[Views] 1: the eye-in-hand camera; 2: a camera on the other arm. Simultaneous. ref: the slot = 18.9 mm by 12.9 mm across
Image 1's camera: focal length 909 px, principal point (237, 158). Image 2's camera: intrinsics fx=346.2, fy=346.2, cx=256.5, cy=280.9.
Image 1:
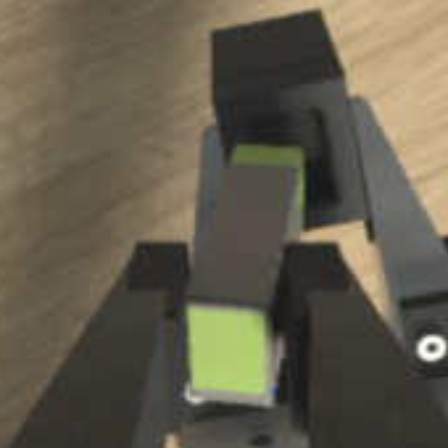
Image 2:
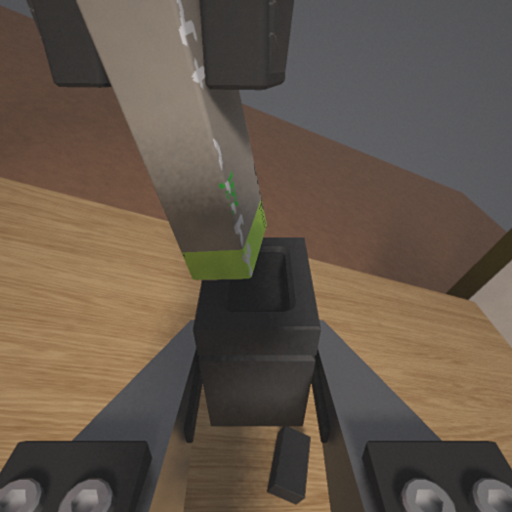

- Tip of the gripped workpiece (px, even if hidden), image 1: (269, 189)
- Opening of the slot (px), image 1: (293, 163)
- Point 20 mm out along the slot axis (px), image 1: (304, 222)
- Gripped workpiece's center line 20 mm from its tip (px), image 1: (252, 256)
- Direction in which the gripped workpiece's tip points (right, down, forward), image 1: [0.16, -0.47, 0.87]
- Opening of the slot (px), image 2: (256, 275)
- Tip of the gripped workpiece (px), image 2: (232, 252)
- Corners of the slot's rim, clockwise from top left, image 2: (228, 248), (285, 248), (291, 307), (222, 307)
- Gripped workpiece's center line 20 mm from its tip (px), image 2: (203, 152)
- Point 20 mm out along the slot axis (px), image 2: (256, 186)
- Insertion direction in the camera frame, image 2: [0.00, 0.75, 0.66]
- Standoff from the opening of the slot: 6.4 mm
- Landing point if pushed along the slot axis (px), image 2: (234, 277)
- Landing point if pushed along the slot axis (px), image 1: (267, 172)

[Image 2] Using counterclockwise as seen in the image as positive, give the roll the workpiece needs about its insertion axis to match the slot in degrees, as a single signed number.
11

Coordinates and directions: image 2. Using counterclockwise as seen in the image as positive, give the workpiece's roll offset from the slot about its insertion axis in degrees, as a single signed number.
-11

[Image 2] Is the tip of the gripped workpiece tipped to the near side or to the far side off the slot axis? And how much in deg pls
1 degree to the near side

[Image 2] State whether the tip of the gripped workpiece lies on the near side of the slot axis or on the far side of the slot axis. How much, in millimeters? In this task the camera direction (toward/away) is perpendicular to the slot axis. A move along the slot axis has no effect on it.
0.5 mm to the near side

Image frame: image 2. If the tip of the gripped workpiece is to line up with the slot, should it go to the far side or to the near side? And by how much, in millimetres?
0.5 mm to the far side

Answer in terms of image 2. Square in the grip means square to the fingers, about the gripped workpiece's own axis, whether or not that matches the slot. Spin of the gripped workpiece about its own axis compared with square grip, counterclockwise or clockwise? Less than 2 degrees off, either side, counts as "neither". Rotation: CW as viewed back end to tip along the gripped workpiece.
neither

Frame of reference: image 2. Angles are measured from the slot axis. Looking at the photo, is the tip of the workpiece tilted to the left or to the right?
To the right.

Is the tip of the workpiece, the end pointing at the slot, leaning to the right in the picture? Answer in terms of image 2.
Yes
